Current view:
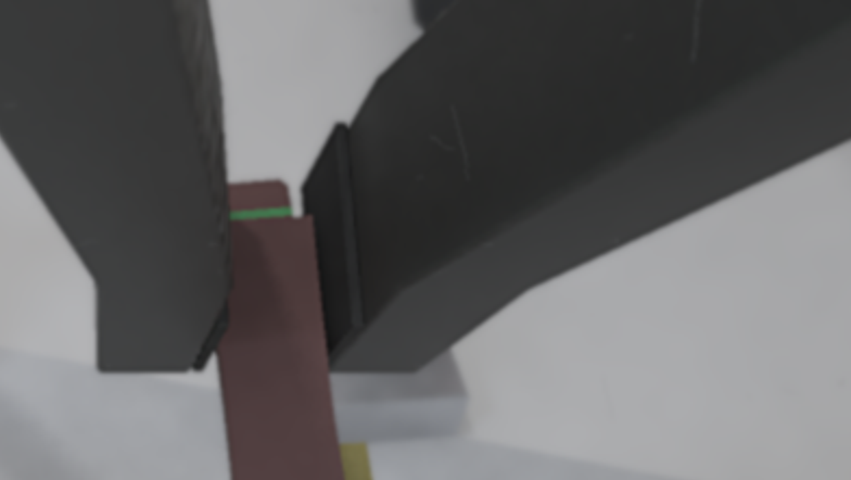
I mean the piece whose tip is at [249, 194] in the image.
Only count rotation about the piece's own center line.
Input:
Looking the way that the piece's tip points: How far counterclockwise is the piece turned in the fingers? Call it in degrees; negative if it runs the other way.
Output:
9
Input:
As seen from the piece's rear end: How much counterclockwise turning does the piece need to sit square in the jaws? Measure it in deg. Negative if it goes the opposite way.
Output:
-9
